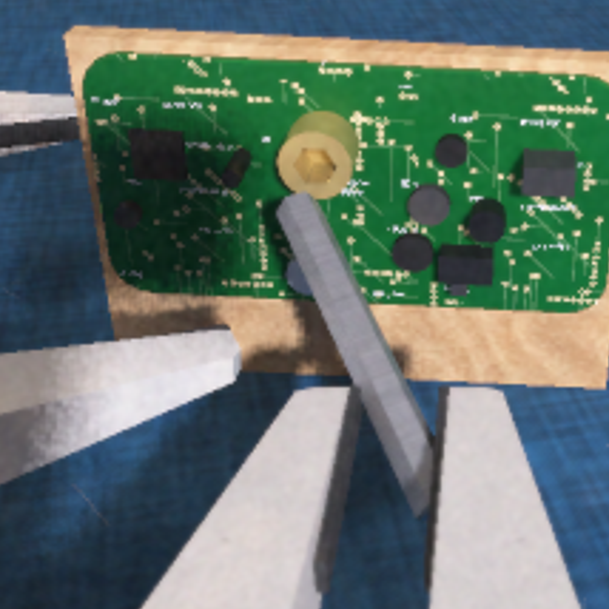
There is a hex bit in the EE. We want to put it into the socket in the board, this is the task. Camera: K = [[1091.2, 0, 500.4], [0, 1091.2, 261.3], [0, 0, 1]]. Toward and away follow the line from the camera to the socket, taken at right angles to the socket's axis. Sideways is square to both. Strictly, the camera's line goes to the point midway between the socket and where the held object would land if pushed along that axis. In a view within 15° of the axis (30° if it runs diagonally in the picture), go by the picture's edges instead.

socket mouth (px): [315, 166]
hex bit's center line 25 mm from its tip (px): [354, 327]
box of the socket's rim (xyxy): [294, 148, 335, 183]
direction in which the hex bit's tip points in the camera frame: [-0.43, -0.72, 0.54]
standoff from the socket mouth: 16.5 mm
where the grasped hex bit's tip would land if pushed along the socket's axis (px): [314, 159]
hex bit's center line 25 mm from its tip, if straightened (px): [261, 291]

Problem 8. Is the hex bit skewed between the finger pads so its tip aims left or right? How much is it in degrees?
25.5 degrees left

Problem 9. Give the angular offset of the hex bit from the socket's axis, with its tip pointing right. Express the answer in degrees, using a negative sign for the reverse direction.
-33.6

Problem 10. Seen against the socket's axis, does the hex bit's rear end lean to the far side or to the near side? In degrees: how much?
8.9 degrees to the far side

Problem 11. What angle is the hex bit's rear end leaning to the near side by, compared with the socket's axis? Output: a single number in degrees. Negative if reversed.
-8.9

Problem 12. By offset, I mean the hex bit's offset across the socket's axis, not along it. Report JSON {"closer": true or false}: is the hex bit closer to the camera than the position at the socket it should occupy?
{"closer": true}

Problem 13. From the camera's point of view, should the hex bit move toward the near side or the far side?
Toward the far side.
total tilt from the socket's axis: 34.6 degrees
